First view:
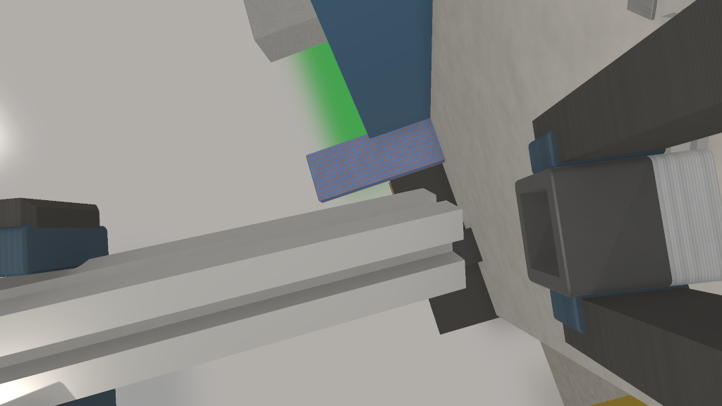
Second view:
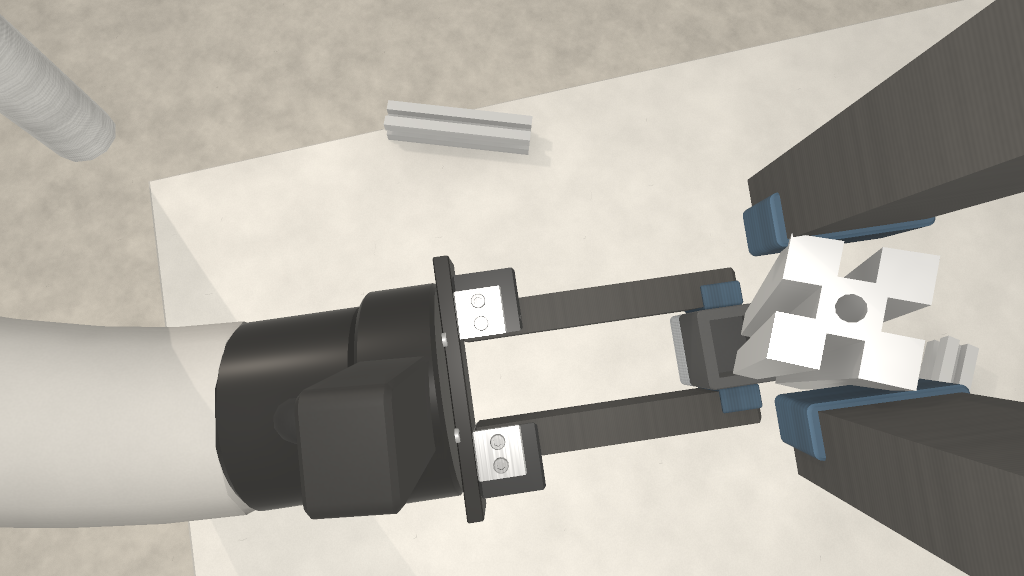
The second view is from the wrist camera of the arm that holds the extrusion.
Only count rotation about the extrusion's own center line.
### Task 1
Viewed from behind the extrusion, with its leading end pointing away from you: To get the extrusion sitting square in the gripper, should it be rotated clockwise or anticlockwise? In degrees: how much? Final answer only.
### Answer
Anticlockwise, 20°
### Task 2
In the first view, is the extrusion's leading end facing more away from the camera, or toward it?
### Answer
Away
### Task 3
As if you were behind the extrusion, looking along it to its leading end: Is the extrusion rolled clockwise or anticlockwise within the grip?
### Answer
Clockwise
